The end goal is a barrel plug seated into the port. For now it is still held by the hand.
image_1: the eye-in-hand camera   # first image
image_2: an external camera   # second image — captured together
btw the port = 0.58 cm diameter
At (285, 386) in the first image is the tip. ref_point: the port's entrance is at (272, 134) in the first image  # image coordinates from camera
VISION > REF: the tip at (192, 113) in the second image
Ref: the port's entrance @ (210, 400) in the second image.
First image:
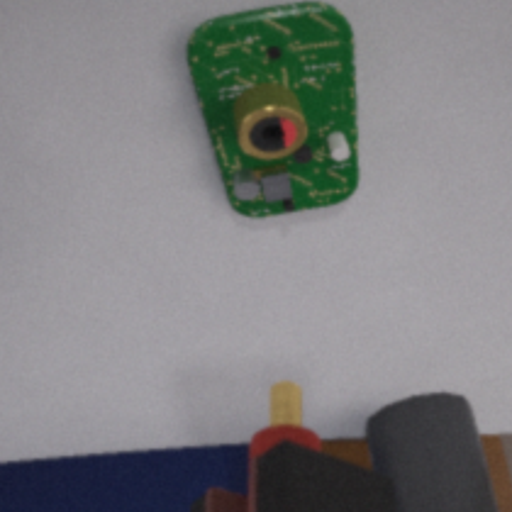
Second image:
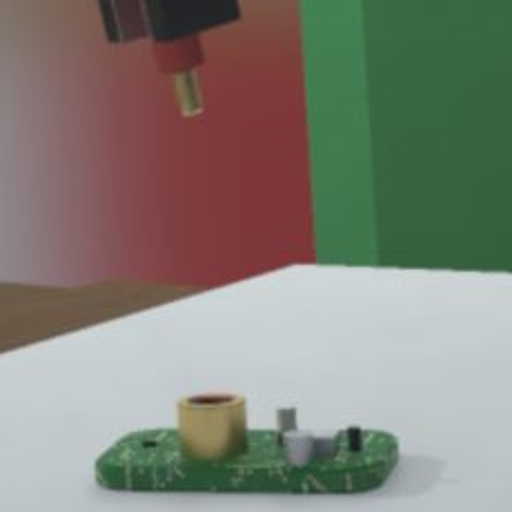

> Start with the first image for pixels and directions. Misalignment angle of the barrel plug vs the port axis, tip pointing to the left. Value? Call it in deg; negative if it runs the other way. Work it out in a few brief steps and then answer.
Tip at (285, 386)
10 mm back along its center line: (285, 437)
If it were straight, that would be at (294, 439)
The difference has a component of 8.0 px to the left
At about 6.1 px/mm, that's 8.0 / 6.1 = 1.3 mm
Its tail end leans asin(1.3 / 10) = 7° that way, so its tip points to the right
Final answer: -7

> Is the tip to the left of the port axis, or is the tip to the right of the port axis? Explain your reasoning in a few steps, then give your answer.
Tip at (285, 386), port at (272, 134)
Gap along the axis ≈ 67.8 mm
Pushed straight in, it lands at (243, 146)
Its miss has a component of 30.9 px to the left
Scale that way ≈ 4.27 px/mm
Offset = 30.9 / 4.27 = 7.2 mm
Final answer: Left

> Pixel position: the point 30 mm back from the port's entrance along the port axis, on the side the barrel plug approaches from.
(292, 217)

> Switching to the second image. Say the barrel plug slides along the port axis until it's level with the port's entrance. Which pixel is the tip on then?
(211, 406)
